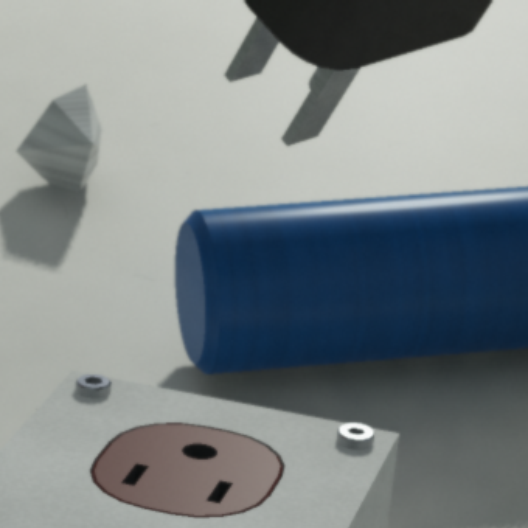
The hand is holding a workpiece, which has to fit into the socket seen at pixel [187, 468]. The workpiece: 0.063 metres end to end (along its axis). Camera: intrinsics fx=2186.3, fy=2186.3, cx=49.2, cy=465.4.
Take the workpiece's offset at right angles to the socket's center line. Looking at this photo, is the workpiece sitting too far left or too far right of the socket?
It's sitting too far right.
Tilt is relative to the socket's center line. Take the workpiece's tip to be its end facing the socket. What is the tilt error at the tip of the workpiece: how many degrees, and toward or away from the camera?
21° away from the camera
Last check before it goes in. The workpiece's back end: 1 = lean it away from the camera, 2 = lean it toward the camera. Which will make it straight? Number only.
1
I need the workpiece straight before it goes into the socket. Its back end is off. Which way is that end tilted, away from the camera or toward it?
Toward the camera.
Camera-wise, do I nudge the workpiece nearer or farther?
nearer
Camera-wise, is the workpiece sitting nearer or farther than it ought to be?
farther
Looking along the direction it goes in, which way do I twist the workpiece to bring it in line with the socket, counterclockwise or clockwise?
Twist it 26° counterclockwise.
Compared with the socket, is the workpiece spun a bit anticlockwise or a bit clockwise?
clockwise
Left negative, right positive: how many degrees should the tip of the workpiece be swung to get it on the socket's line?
21°
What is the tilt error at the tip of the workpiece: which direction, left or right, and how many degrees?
Left, 21°
